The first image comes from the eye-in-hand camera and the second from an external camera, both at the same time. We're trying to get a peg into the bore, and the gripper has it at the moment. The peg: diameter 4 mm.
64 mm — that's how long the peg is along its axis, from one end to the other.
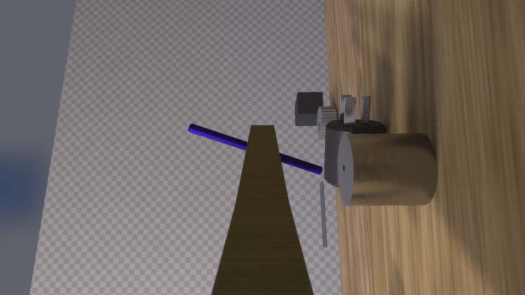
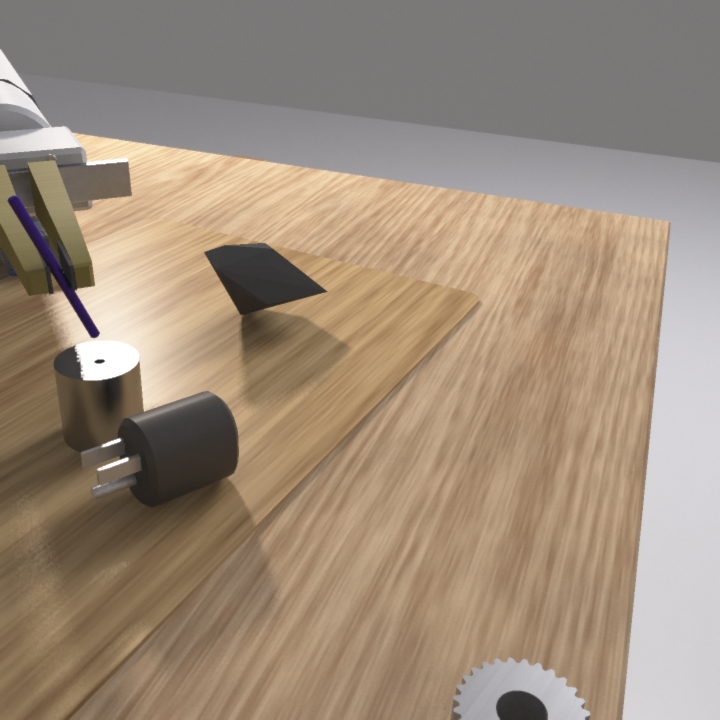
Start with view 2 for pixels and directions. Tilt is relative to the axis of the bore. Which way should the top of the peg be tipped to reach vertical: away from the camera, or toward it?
away
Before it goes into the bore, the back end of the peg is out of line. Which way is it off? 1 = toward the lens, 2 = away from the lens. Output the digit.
1
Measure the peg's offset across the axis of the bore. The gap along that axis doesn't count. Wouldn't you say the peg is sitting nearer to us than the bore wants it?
No
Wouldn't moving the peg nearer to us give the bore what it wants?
Yes
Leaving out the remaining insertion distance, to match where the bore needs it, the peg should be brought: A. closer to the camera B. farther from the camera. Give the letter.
A
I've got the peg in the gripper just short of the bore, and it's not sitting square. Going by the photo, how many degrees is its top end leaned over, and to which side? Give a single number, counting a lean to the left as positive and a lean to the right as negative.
21.2°
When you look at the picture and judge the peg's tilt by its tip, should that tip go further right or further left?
The tip should go further left.
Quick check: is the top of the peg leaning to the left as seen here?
Yes.
